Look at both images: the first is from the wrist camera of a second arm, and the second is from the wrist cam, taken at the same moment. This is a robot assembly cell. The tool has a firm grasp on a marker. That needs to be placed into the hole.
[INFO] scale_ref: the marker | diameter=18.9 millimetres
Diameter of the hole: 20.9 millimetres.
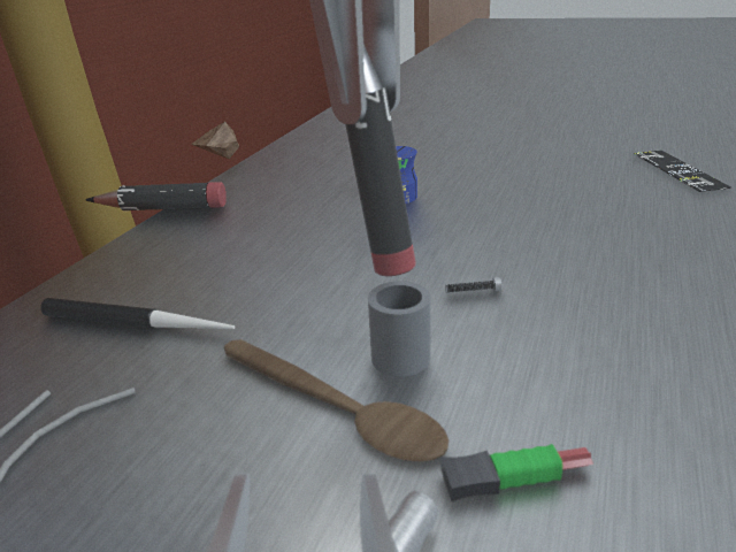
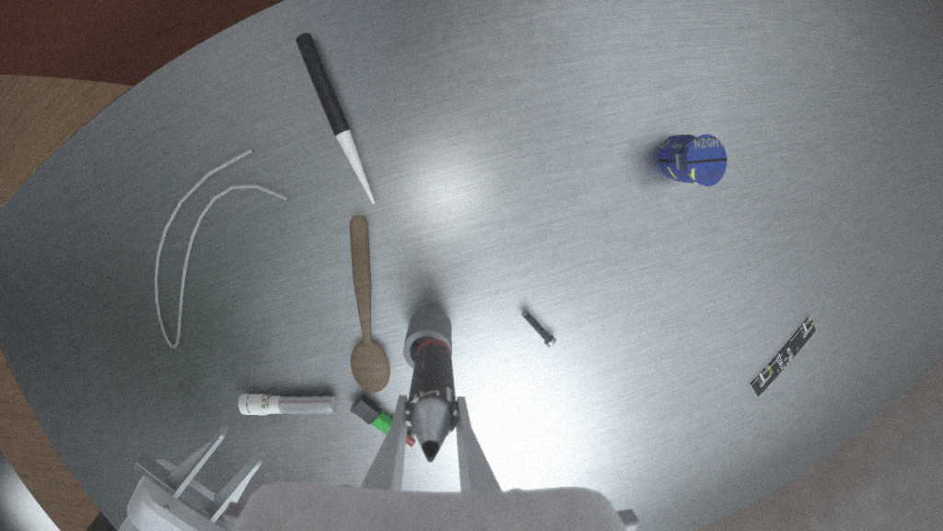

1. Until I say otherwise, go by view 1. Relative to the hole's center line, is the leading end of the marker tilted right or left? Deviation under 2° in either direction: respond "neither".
Right
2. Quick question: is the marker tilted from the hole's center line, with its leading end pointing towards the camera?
Yes
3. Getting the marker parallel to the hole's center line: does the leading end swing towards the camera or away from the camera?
Away
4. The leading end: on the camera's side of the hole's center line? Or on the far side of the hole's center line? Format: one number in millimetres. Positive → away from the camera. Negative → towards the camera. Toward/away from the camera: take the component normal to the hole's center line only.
6.1
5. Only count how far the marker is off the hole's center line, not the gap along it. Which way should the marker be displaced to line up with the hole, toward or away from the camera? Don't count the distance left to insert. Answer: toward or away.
toward
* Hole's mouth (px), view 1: (399, 296)
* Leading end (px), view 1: (395, 268)
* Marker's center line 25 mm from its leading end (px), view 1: (385, 215)
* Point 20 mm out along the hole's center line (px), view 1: (397, 257)
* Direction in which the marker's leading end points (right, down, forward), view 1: [0.19, 0.91, 0.36]
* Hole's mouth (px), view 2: (427, 352)
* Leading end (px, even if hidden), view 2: (433, 354)
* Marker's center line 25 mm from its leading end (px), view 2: (433, 369)
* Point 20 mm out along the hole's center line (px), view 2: (425, 370)
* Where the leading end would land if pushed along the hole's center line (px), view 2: (434, 345)
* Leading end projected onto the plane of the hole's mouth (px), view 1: (396, 290)
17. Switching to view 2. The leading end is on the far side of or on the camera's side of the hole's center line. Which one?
Camera's side
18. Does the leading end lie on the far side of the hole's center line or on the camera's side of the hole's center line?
Camera's side
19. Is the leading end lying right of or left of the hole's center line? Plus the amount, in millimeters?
3.7 mm right
